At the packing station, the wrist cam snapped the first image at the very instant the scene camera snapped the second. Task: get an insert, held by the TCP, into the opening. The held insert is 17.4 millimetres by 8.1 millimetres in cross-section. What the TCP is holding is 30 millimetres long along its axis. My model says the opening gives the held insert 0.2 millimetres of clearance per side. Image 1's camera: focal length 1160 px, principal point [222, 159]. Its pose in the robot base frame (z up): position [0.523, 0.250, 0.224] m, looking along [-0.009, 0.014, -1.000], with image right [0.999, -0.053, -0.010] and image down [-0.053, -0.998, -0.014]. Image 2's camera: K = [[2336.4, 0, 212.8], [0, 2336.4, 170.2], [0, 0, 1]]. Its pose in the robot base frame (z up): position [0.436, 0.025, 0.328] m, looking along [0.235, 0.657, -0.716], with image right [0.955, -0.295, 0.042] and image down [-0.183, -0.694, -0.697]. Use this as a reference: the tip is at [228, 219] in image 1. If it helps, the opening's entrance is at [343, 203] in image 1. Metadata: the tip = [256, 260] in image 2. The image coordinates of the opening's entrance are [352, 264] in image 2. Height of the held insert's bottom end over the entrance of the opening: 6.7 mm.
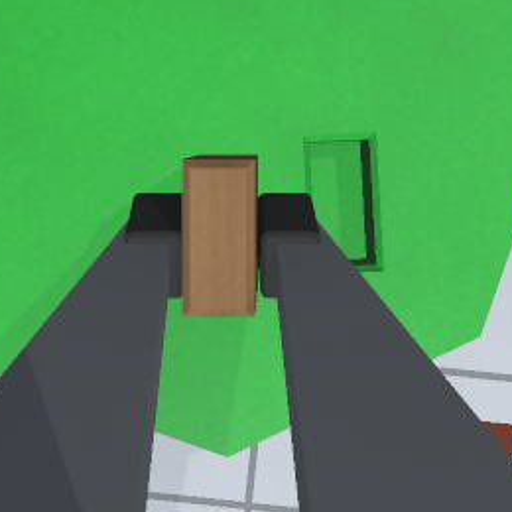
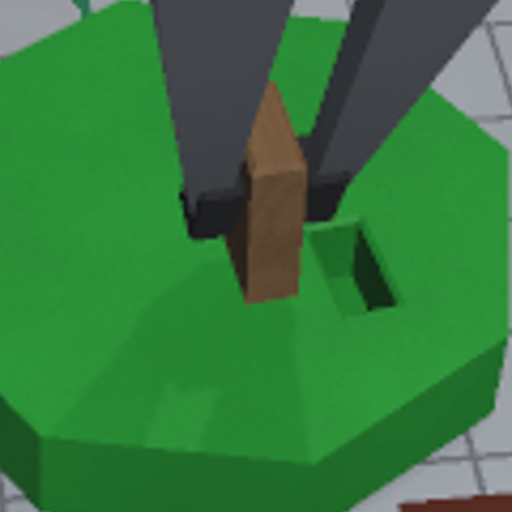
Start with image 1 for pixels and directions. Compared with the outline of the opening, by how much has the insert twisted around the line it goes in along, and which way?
Clockwise, 3°.
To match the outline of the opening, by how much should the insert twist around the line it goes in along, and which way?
Anticlockwise, 3°.
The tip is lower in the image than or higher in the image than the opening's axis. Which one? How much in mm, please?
lower, 2 mm
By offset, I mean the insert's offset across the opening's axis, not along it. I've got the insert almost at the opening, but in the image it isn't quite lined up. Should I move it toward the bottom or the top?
top
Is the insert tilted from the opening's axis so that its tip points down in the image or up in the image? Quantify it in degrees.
up, 2 deg
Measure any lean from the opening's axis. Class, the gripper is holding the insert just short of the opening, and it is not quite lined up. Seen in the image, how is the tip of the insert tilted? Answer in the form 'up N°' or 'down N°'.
up 2°
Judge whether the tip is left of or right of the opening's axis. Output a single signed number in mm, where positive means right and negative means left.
-16
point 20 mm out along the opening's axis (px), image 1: [358, 207]
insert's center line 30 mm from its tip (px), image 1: [218, 238]
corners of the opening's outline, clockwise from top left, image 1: [309, 141], [370, 138], [377, 265], [316, 268]
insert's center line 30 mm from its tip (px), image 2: [263, 124]
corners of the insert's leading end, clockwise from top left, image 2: [224, 226], [263, 219], [289, 295], [250, 303]
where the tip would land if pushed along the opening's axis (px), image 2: [254, 290]
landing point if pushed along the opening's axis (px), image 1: [228, 217]
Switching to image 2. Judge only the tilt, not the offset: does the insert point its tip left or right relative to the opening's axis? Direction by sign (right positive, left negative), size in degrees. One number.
1
